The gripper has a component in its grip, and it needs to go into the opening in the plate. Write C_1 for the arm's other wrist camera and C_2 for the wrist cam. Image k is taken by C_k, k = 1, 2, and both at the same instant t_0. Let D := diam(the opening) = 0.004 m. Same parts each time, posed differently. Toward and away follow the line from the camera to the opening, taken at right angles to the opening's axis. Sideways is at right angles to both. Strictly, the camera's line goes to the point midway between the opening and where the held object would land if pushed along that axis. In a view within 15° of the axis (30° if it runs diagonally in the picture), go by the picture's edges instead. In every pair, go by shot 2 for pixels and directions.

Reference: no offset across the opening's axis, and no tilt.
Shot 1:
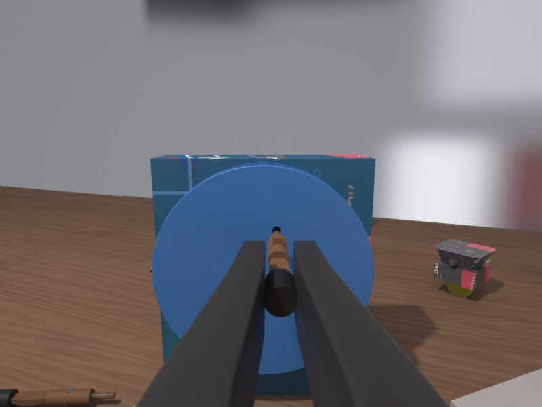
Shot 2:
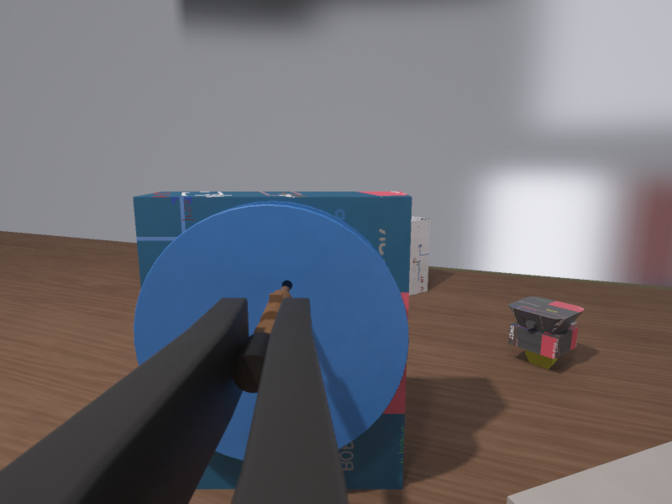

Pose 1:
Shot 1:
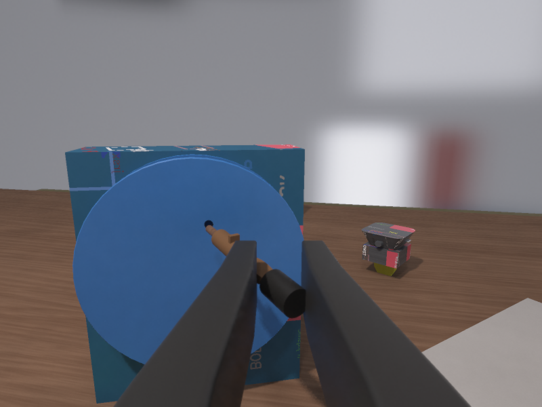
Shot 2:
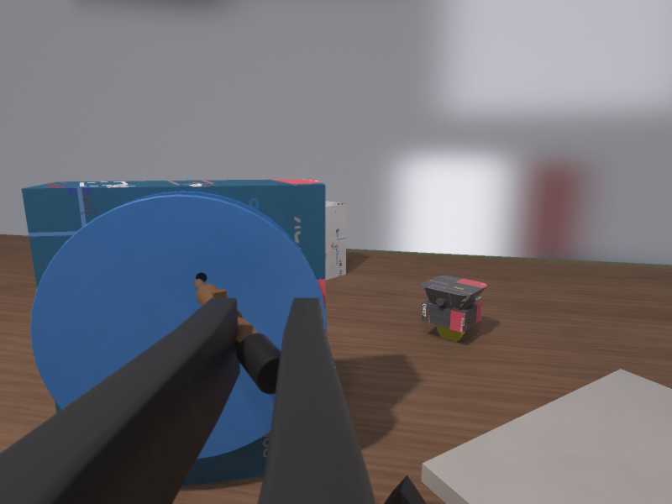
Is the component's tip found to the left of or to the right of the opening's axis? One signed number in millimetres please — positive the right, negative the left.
-0.4
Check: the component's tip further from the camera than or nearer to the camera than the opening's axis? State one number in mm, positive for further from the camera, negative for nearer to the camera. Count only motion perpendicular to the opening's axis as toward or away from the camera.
-1.0
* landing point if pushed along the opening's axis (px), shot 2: [201, 275]

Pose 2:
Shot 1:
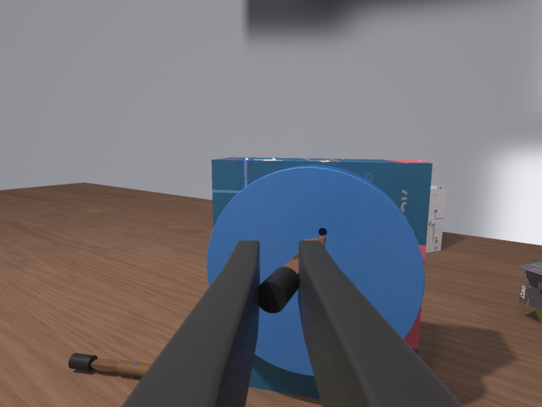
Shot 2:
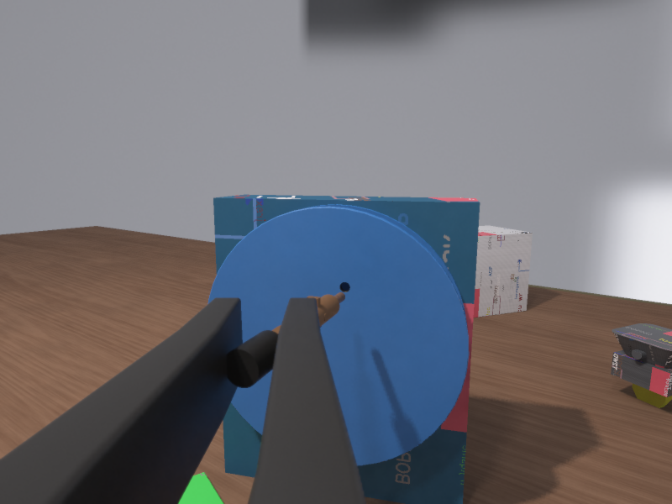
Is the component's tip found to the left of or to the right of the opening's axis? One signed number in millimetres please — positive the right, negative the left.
1.3
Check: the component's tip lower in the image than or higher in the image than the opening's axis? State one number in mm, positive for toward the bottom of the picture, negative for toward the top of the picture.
0.6
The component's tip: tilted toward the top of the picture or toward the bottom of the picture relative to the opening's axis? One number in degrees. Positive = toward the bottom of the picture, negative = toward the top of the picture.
0.4
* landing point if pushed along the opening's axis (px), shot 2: [347, 288]

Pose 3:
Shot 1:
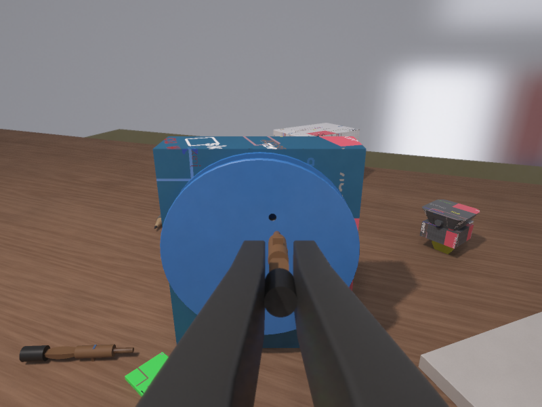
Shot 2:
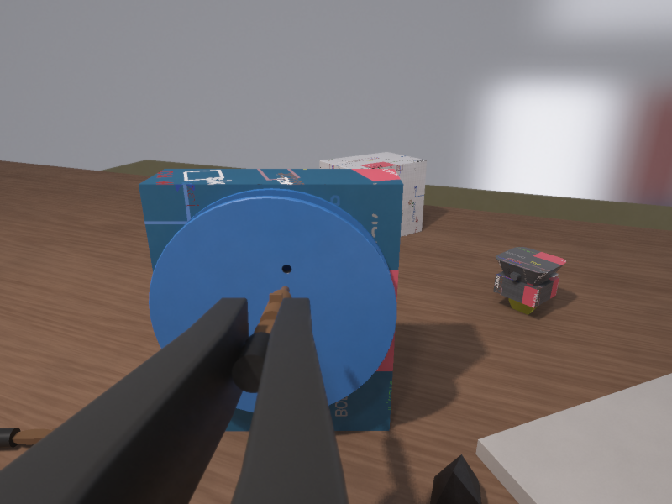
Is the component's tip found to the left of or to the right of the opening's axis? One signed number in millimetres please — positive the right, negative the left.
1.3
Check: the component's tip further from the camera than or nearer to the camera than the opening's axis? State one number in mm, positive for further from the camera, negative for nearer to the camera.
-2.6
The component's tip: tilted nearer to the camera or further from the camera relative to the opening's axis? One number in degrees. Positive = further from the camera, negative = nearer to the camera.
10.2
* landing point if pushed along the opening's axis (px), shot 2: [290, 264]

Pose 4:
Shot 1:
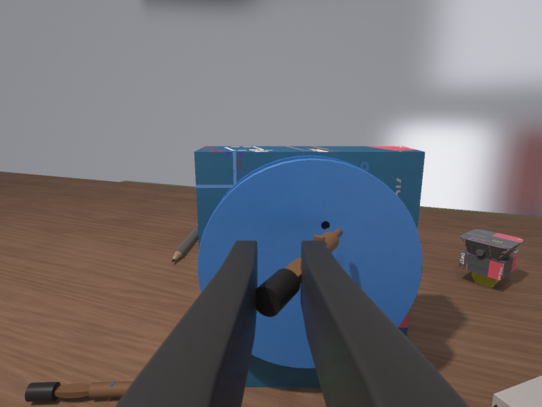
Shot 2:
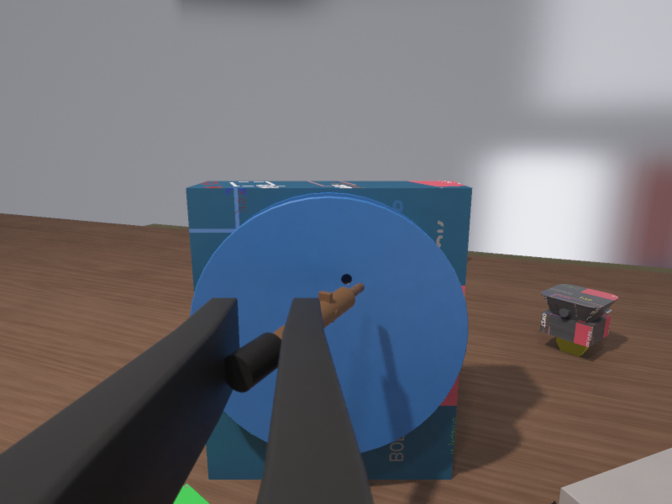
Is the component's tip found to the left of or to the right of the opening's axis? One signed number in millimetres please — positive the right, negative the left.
5.0
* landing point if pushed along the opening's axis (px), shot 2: [359, 279]

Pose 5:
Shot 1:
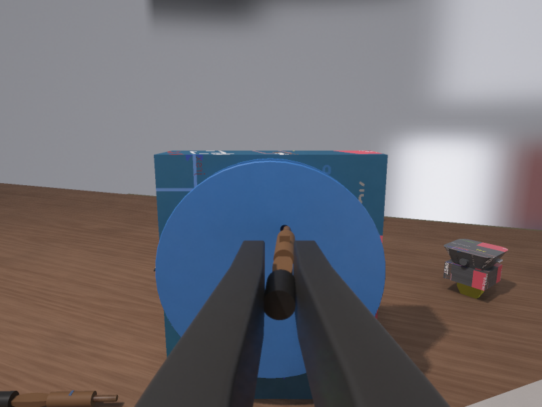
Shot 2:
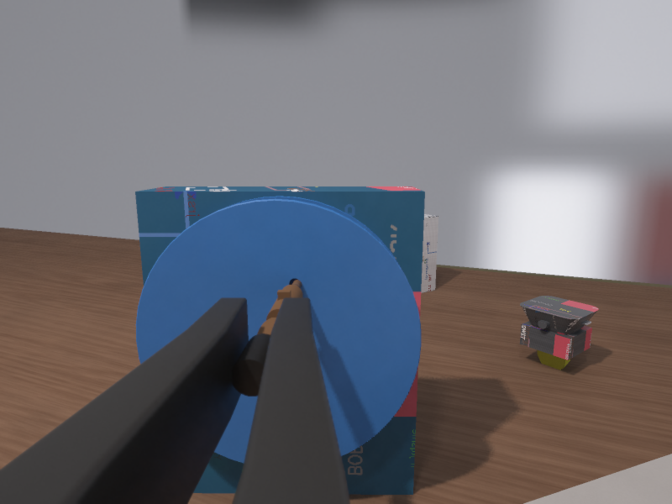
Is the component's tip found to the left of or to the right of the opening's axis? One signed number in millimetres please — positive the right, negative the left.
1.0
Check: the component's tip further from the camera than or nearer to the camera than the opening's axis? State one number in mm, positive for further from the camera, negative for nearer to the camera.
-0.4
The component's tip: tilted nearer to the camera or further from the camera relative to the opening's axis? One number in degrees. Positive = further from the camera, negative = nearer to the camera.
-3.9
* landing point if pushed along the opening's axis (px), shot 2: [297, 283]
